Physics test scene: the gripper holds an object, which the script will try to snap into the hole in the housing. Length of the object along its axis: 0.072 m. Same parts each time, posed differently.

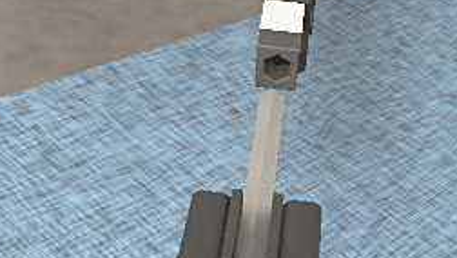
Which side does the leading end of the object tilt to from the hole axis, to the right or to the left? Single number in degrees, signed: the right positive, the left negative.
0

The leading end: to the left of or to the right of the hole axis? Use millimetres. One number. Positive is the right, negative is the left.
0.0

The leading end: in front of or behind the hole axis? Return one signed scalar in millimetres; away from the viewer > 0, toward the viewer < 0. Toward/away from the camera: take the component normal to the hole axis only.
0.0

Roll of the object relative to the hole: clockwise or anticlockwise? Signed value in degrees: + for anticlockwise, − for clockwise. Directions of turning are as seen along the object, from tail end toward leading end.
0

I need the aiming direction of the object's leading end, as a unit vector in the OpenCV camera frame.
[0.03, -0.69, 0.72]

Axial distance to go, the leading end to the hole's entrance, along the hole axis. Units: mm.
14.7 mm

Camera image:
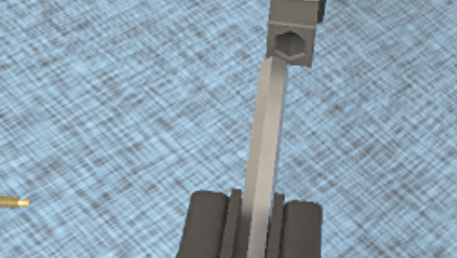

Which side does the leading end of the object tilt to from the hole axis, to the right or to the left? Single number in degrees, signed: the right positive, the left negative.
0

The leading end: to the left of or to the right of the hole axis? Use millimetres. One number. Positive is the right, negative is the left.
-2.8

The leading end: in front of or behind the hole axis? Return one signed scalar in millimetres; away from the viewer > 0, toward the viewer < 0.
6.1

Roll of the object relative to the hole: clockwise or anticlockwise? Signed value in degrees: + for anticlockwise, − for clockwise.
12

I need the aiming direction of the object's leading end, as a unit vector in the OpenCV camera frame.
[0.06, -0.84, 0.54]

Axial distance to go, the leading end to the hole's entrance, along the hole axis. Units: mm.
0.1 mm
